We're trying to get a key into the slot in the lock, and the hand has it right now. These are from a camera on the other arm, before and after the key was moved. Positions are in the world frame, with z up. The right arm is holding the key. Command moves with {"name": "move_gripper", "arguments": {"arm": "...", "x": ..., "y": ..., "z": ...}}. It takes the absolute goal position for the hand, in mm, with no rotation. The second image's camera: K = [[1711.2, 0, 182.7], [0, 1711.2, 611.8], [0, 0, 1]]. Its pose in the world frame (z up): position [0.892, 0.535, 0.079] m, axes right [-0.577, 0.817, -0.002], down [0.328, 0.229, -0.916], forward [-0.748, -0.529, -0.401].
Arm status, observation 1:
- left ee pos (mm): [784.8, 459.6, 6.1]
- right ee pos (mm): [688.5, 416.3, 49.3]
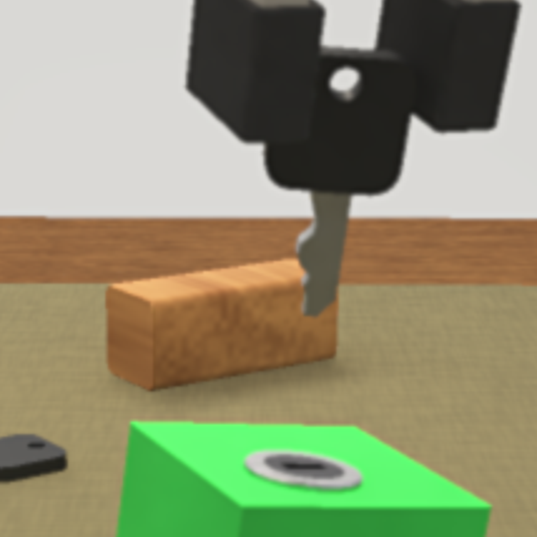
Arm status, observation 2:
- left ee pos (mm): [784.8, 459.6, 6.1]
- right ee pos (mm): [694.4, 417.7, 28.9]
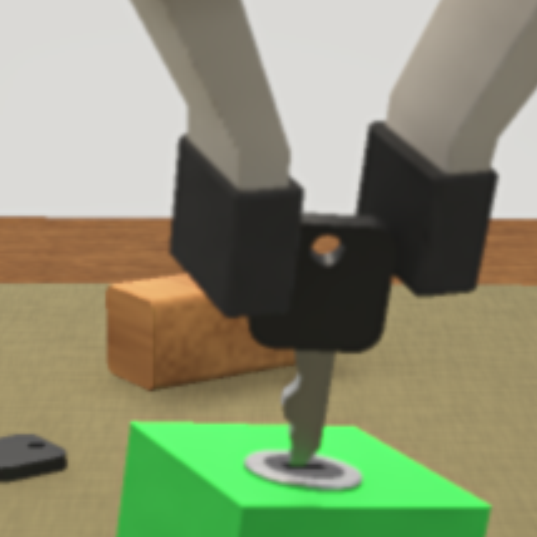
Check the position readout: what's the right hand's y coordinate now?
417.7

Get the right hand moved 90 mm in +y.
{"name": "move_gripper", "arguments": {"arm": "right", "x": 694.4, "y": 507.7, "z": 28.9}}
